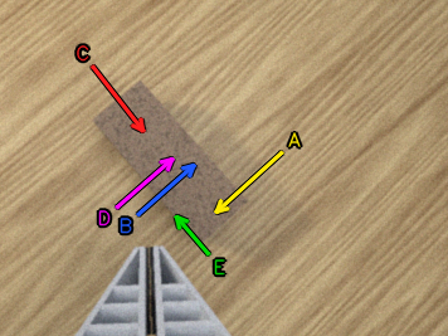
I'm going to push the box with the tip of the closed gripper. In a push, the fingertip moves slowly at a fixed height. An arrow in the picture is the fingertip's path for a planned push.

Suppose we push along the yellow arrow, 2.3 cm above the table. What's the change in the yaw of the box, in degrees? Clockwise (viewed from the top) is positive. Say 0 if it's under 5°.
26
